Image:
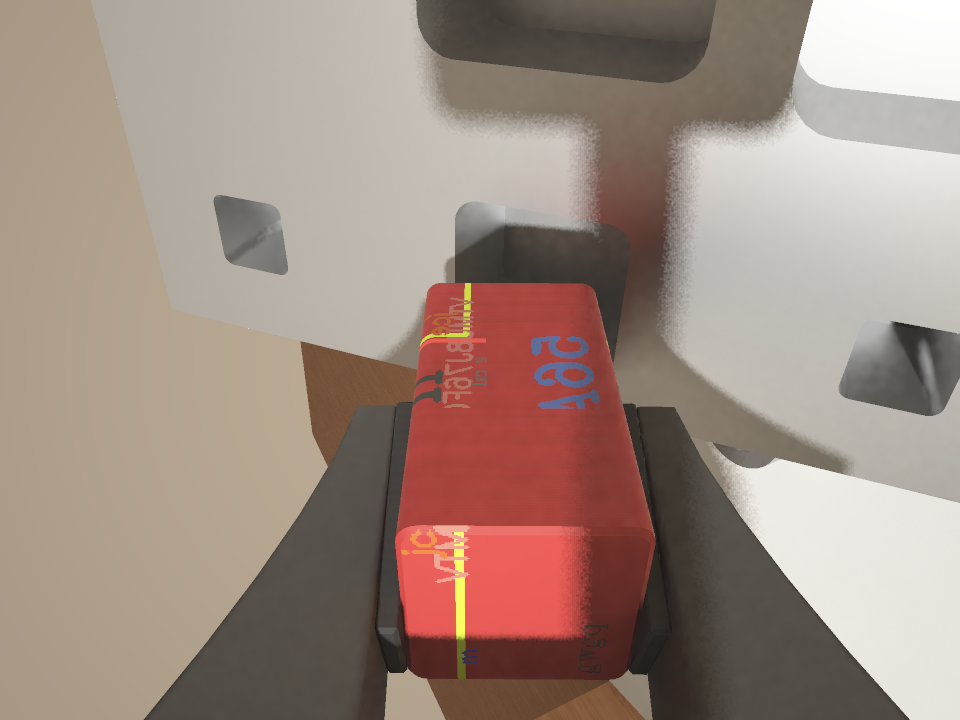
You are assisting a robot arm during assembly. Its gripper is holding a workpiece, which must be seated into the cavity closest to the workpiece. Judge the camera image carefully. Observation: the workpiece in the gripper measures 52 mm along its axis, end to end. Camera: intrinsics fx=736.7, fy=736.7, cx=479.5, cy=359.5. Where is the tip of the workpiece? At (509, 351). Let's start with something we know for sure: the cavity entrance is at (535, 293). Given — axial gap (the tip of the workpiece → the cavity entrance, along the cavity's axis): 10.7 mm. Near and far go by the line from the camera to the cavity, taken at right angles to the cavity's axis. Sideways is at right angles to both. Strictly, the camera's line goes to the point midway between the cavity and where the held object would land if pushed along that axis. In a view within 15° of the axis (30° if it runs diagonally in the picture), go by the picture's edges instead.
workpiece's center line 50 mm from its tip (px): (521, 601)
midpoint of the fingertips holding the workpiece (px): (514, 431)
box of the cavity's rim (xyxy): [454, 197, 633, 382]
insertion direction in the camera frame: [0.36, -0.54, 0.77]
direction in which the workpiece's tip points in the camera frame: [0.01, -0.58, 0.82]
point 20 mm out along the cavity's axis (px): (496, 354)
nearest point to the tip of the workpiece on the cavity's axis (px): (516, 324)
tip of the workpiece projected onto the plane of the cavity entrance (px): (528, 319)
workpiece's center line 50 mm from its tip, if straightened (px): (369, 576)
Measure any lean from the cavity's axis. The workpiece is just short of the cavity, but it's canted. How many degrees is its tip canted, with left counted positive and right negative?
+18.6°
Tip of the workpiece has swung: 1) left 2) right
1
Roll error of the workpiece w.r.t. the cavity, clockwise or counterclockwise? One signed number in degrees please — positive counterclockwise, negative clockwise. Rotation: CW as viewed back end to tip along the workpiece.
0.9
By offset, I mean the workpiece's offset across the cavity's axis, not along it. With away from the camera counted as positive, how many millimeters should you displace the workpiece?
-5.6 mm
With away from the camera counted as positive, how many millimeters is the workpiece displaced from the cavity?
5.6 mm
